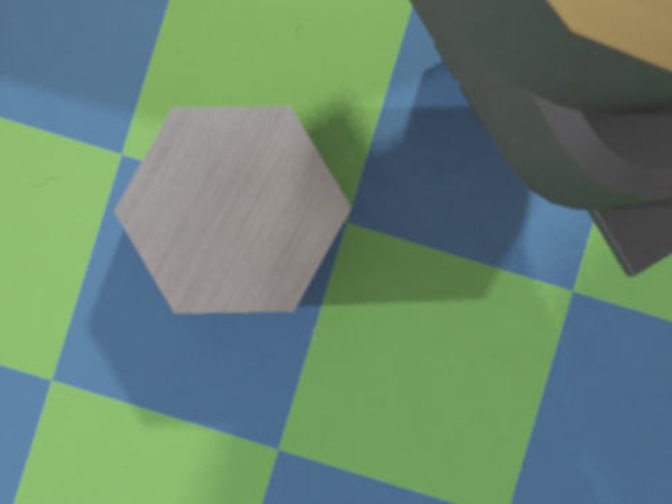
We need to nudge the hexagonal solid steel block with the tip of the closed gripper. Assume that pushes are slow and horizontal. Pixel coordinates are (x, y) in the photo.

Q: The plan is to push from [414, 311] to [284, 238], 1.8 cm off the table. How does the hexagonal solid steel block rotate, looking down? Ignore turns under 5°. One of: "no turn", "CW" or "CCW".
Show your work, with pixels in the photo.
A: In the photo, it goes mostly left.
The center of mass is at [235, 211].
The push's line passes through the center of mass.
Pushing left, through the center of mass, slides it with almost no turn.
Answer: no turn
